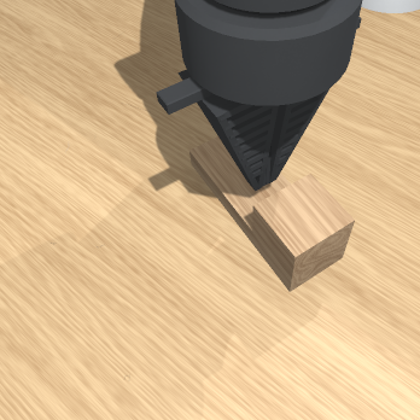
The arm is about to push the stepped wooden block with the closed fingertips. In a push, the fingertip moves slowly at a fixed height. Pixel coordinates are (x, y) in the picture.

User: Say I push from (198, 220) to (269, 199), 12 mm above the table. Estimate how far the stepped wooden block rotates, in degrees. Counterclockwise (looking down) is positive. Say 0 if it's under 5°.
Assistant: -23
